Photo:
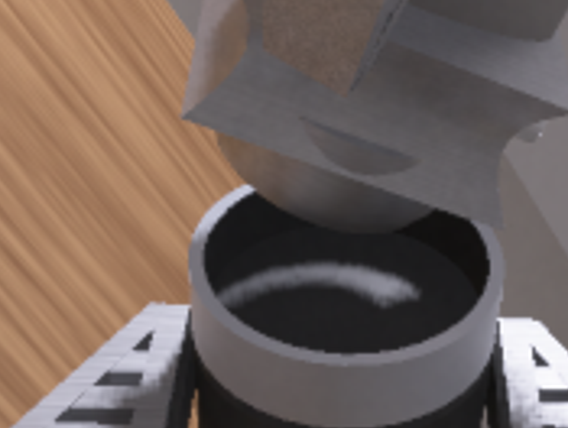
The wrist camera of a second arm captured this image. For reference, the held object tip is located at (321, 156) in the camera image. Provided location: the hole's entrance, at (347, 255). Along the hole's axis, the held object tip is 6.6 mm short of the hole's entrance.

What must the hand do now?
Swing the held object's tail end 21° left, pivoting on its tip. Shift the held object 2.8 mm right and 6.5 mm towards the camera. Then push it straight in.
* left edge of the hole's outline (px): (203, 250)
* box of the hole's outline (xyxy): [203, 171, 489, 354]
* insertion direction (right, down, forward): [-0.06, 0.76, 0.65]
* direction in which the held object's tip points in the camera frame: [-0.41, 0.71, 0.58]
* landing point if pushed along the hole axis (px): (320, 211)
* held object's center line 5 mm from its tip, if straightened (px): (322, 112)
